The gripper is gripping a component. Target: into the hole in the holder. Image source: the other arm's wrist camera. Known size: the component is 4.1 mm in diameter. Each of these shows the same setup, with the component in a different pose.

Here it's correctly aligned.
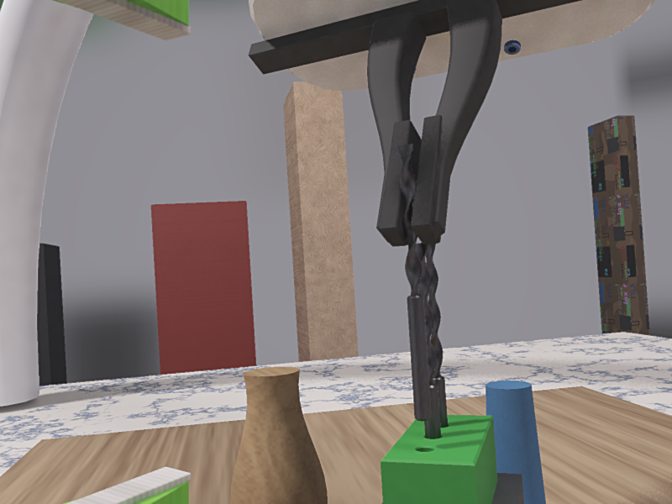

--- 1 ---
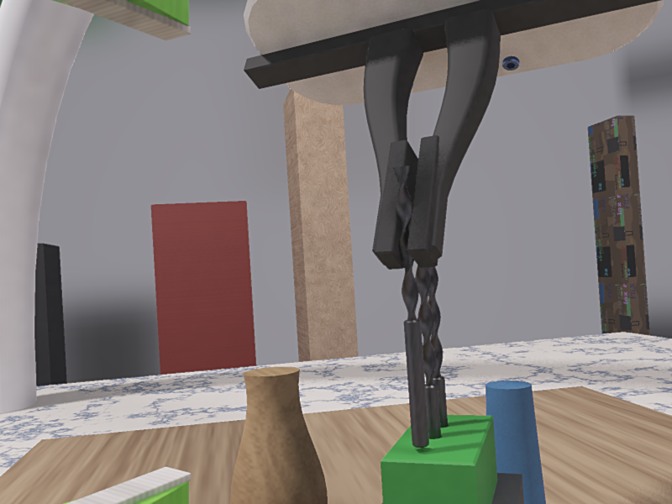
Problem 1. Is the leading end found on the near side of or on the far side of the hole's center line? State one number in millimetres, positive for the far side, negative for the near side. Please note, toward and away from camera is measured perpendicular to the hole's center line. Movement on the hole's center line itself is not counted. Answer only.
-2.6
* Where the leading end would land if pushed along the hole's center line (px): [421, 452]
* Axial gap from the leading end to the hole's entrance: 1.5 mm

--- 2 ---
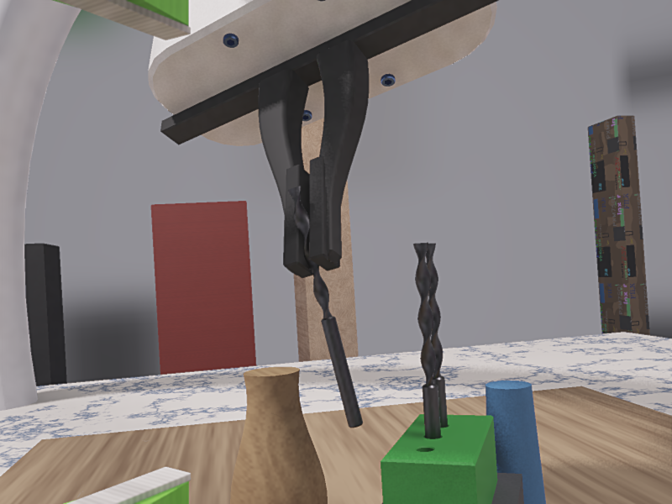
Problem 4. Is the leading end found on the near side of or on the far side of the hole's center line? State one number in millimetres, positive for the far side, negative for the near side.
15.8
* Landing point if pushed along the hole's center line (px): [356, 434]
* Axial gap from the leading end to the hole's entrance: 2.2 mm

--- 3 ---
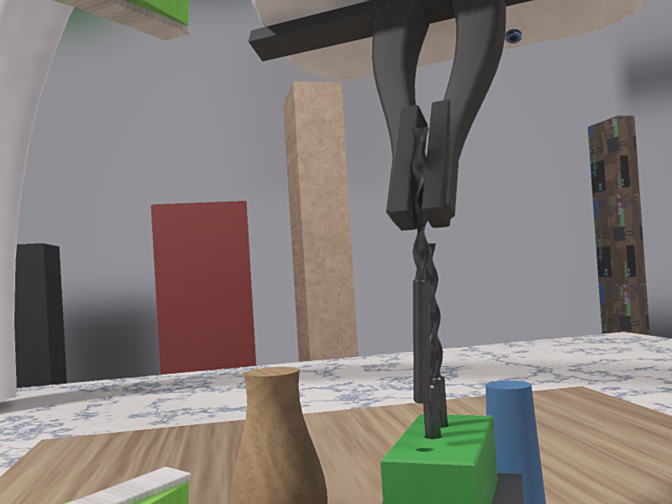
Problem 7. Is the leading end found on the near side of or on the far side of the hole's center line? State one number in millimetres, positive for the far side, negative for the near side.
1.2
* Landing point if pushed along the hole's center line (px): [424, 447]
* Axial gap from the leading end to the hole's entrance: 11.1 mm

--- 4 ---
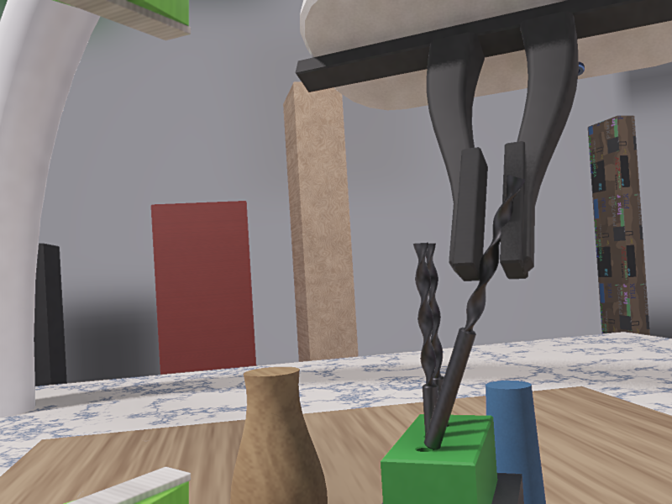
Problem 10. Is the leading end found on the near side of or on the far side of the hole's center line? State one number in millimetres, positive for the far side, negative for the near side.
-0.6
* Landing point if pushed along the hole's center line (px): [431, 449]
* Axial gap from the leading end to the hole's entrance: 0.7 mm

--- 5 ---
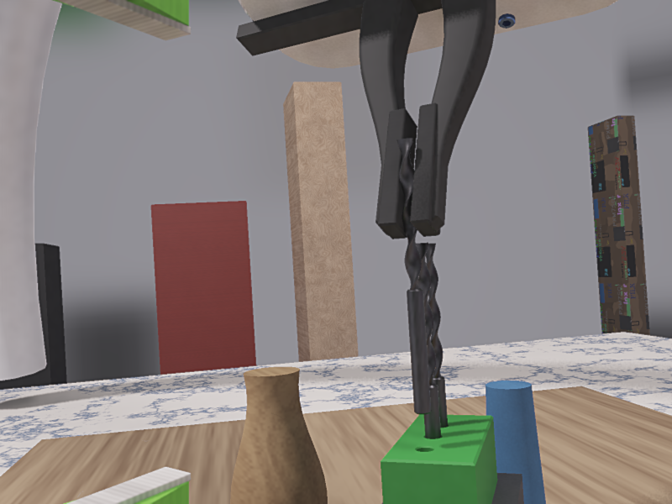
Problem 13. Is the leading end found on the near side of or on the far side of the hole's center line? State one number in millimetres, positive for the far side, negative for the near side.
0.0
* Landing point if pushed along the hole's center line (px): [425, 448]
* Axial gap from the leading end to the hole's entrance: 8.7 mm

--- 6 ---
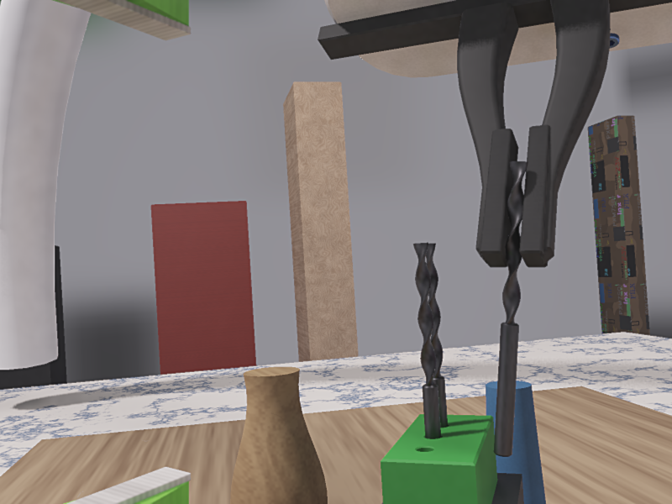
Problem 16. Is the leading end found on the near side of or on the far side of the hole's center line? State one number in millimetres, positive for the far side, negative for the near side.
-6.1
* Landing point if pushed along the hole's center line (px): [502, 456]
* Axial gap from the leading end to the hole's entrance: 0.3 mm

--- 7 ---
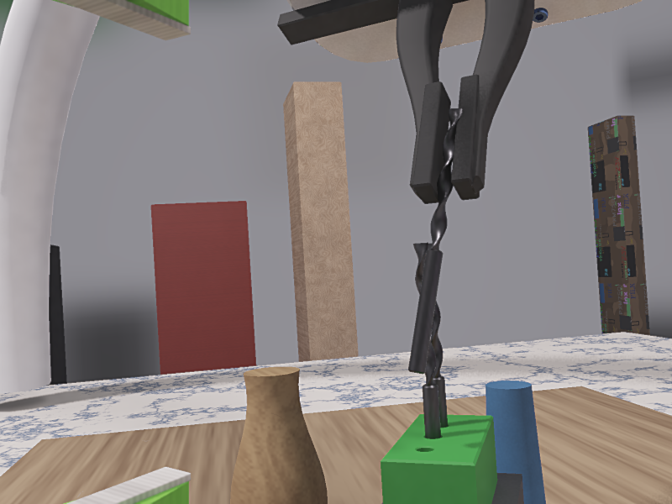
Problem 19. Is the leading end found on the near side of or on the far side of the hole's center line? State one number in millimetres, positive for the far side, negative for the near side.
-2.6
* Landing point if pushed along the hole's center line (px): [421, 452]
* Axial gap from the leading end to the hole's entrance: 18.9 mm
